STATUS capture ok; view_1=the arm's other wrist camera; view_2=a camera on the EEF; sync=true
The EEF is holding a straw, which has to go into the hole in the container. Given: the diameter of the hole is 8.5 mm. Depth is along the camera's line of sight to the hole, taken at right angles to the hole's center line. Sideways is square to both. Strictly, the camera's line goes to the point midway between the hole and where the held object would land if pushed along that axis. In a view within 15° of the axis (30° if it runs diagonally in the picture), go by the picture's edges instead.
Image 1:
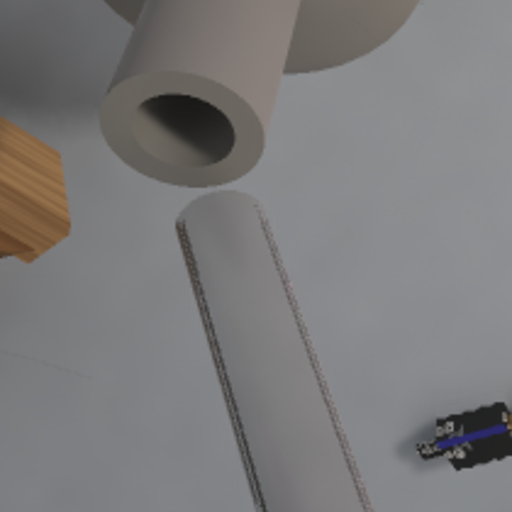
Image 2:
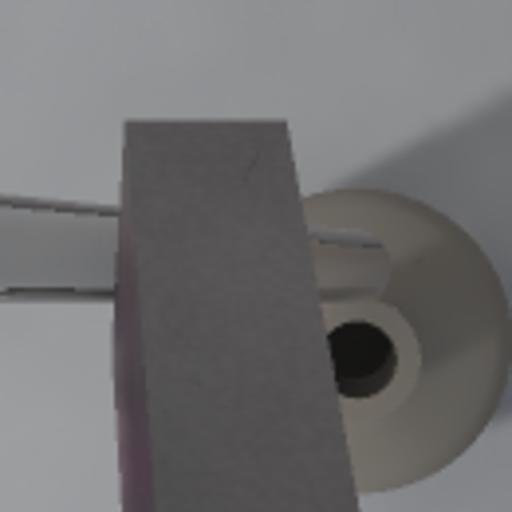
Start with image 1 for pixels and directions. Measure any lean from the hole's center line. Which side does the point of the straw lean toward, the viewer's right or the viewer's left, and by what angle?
The viewer's left, 18°
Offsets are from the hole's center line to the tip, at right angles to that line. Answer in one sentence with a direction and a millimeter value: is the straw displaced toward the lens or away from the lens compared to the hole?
It is displaced 8.7 mm away from the lens.
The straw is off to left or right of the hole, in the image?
Right
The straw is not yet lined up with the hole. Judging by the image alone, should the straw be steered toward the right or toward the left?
Toward the left
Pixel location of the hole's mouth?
(183, 131)
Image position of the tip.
(221, 223)
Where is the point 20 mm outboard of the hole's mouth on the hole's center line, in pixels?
(131, 288)
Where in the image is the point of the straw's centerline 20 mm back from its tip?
(268, 366)
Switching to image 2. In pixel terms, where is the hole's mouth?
(357, 359)
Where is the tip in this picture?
(355, 267)
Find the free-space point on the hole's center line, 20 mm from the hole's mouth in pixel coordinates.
(359, 373)
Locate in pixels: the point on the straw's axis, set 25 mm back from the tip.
(267, 262)
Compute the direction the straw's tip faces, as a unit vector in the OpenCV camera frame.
[0.51, 0.00, 0.86]
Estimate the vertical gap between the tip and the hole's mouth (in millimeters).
1.5
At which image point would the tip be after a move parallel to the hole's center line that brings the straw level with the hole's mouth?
(355, 266)
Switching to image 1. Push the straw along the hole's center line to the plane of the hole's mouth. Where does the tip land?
(224, 212)
